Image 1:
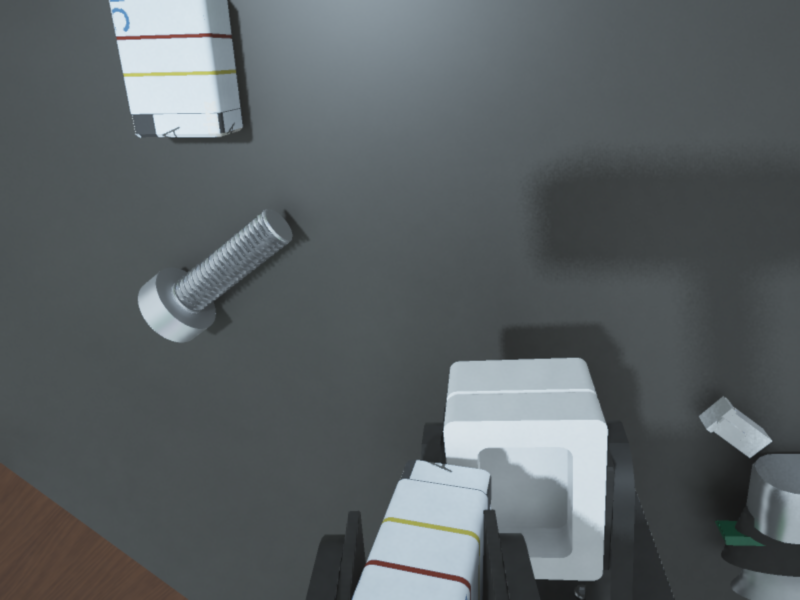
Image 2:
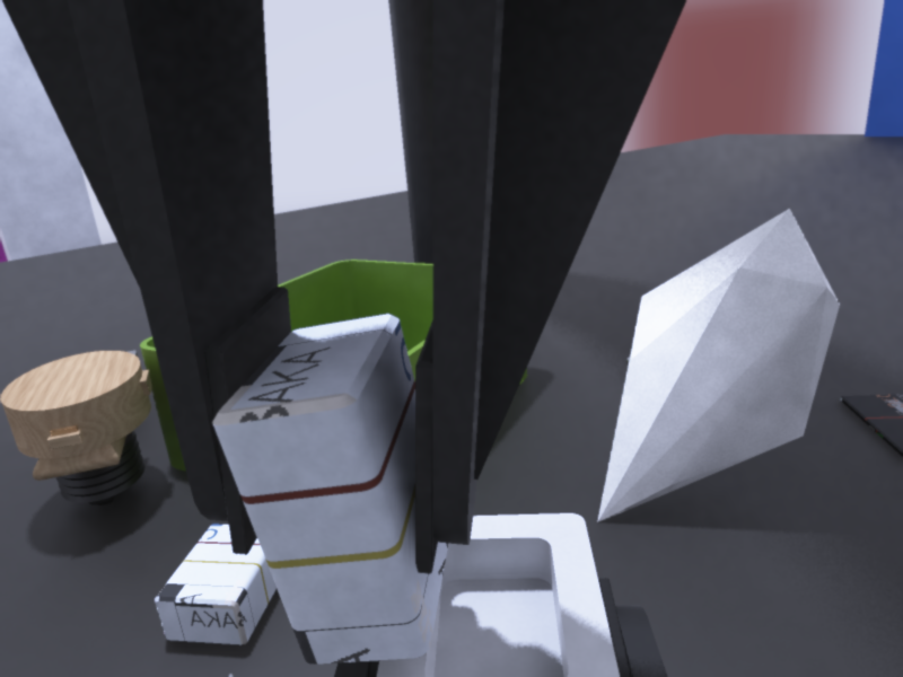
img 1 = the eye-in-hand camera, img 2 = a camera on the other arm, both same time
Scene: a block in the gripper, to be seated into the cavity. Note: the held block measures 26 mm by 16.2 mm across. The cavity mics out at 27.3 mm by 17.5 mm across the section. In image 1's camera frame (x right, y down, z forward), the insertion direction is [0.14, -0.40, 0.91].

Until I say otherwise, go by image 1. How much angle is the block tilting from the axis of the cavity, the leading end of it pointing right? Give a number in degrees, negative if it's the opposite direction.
+8
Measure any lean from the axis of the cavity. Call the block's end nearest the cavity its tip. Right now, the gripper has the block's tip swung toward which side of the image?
Right
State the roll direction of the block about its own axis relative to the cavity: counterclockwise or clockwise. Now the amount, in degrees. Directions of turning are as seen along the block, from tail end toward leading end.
Clockwise, 4°
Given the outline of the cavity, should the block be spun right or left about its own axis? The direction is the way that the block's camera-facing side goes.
Left
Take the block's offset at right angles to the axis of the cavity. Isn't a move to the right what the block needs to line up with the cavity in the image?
Yes
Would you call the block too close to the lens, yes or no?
No
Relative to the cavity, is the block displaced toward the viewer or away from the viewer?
Away from the viewer
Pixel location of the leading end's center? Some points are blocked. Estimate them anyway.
(449, 515)
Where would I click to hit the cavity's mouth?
(526, 504)
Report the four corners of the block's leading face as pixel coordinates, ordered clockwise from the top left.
(411, 460), (487, 471), (485, 567), (415, 553)
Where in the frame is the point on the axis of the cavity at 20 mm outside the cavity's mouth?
(534, 592)
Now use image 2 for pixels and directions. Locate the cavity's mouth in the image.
(494, 602)
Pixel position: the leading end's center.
(386, 588)
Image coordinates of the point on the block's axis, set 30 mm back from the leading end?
(327, 396)
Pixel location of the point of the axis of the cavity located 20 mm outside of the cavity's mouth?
(487, 478)
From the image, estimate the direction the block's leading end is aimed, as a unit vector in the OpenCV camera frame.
[0.21, 0.91, 0.35]
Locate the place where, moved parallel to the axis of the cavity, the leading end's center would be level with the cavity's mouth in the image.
(389, 604)
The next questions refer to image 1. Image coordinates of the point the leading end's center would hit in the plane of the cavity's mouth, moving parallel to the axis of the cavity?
(450, 504)
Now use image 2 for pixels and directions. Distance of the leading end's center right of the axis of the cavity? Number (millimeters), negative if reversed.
-14.6
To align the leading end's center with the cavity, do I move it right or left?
Right
